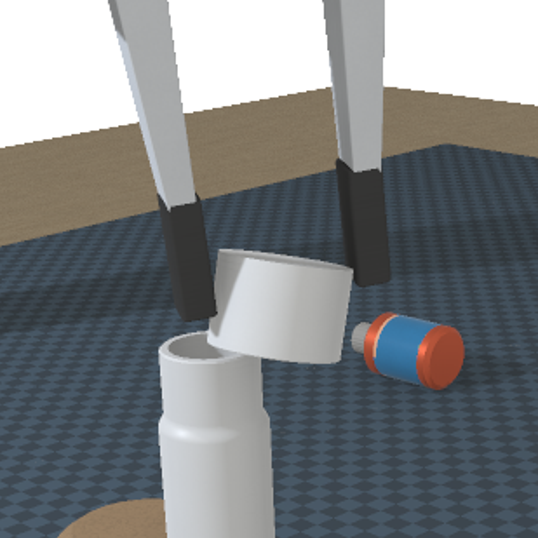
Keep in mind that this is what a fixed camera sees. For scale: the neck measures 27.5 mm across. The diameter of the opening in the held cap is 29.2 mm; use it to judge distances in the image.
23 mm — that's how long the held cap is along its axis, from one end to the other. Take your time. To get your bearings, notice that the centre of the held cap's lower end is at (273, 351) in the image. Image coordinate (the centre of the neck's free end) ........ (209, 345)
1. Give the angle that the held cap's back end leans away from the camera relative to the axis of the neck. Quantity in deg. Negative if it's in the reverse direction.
10.9
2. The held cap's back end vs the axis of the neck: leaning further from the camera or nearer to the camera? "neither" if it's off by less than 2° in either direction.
Further
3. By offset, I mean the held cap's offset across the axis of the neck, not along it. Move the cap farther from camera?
Yes
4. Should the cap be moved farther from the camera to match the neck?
Yes
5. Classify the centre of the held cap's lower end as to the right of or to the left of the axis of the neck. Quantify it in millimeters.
16.6 mm right
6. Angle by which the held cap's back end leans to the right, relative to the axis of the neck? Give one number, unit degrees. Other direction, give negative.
10.5
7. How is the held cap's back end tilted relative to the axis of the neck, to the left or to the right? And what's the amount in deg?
10.5° right
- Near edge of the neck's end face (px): (209, 361)
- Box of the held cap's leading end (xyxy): [207, 339, 339, 363]
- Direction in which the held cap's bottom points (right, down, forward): [-0.14, 0.96, 0.26]
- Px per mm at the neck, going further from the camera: 1.1
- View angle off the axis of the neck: 72.1°
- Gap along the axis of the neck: 6.4 mm
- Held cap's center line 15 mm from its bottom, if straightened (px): (270, 293)
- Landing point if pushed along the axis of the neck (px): (274, 375)
